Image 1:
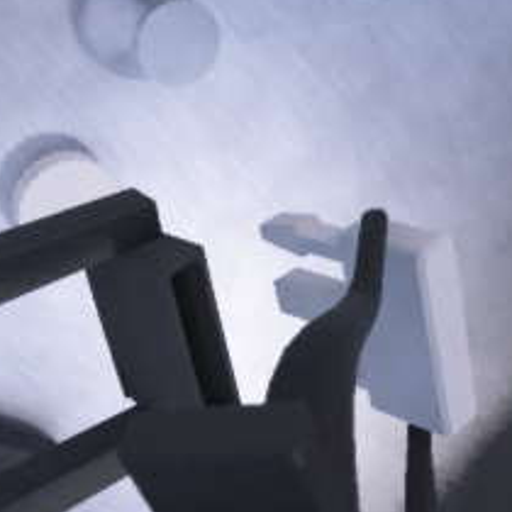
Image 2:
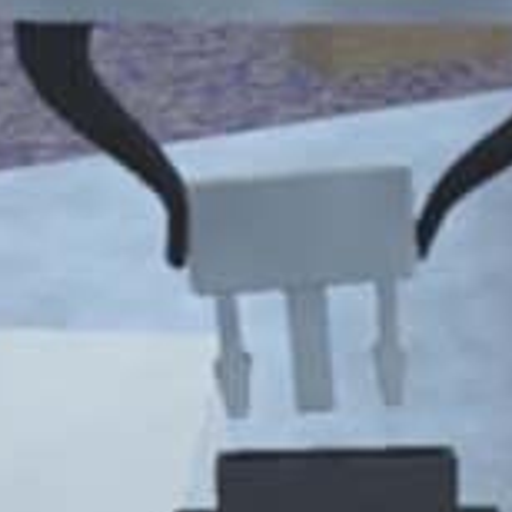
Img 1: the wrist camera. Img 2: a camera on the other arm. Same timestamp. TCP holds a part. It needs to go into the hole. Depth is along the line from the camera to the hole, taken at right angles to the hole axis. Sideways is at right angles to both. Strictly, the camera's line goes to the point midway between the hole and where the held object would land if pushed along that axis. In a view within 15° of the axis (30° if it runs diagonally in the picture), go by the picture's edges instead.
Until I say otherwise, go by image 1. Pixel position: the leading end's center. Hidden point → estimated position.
[286, 288]
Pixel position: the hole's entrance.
[204, 347]
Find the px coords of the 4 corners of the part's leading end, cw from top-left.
[258, 224], [283, 210], [313, 346], [290, 361]
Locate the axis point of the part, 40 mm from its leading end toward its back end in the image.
[440, 338]
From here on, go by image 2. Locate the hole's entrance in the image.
[335, 454]
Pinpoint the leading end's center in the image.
[316, 407]
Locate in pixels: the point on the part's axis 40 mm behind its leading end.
[295, 183]
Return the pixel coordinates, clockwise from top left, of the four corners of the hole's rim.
[226, 451], [442, 446], [448, 457], [224, 462]
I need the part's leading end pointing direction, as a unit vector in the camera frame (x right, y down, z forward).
[0.08, 0.93, 0.35]
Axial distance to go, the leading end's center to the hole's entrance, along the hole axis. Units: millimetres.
4 mm
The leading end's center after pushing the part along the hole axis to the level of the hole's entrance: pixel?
[316, 429]
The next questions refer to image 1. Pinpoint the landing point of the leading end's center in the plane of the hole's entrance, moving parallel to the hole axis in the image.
[271, 283]
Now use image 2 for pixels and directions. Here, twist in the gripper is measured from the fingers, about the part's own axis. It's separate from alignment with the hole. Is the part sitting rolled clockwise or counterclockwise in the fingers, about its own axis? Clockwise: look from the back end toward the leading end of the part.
clockwise
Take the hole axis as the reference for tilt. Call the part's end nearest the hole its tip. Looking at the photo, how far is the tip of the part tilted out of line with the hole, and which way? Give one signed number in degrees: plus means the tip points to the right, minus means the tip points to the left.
4°
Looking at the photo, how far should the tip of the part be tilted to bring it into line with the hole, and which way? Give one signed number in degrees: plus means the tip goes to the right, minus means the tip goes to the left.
-4°
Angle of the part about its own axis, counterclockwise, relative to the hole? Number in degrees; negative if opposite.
-1
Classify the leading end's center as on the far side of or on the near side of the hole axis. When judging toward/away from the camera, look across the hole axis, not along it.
far side
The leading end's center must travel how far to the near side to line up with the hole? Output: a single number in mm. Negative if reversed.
21
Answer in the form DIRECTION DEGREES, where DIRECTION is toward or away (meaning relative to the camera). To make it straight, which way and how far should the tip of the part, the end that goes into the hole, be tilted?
toward 5
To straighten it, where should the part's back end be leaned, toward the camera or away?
It should be leaned away from the camera.
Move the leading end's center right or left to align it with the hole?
right
